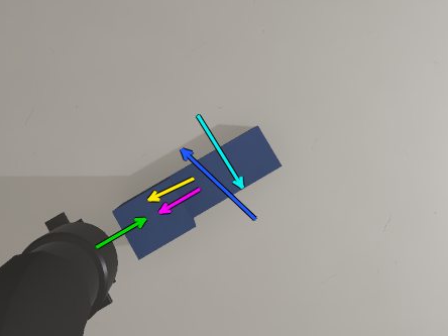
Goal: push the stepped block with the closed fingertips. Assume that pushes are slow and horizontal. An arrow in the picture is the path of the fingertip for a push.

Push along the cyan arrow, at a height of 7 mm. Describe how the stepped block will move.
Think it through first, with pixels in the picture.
The push goes from [198, 116] to [241, 186].
In the picture, it goes mostly down.
The center of mass is at [178, 199].
The push's line passes right of the center of mass.
Pushing down, right of the center of mass, turns it clockwise.
Answer: It slides, and turns clockwise by about 35° (seen from above).
